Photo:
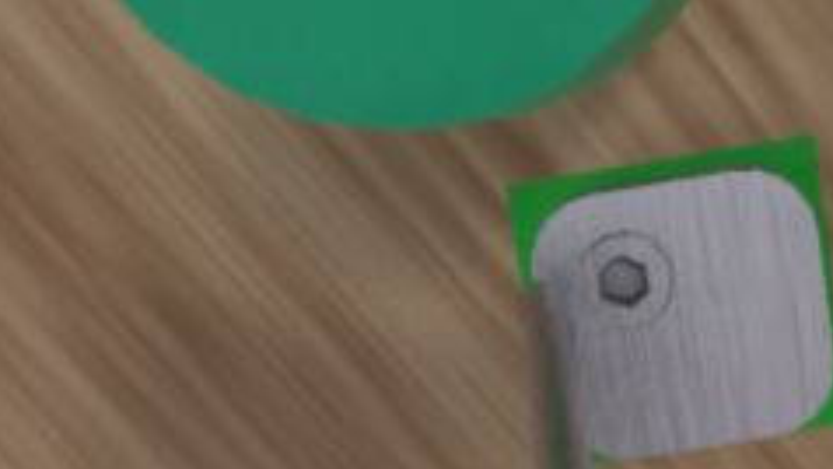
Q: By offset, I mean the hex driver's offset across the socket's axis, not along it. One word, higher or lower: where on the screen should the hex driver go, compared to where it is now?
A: higher
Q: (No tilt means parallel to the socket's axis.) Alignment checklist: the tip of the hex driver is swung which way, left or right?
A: left
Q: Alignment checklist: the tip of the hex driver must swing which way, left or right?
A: right
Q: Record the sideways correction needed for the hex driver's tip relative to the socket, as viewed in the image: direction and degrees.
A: Right, 4°
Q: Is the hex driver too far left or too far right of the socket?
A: left
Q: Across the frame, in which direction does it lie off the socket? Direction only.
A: left
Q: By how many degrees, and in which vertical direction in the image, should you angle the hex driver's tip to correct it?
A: 13° down
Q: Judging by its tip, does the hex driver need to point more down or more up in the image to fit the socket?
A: down
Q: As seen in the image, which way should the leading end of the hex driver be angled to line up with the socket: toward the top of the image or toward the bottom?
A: bottom
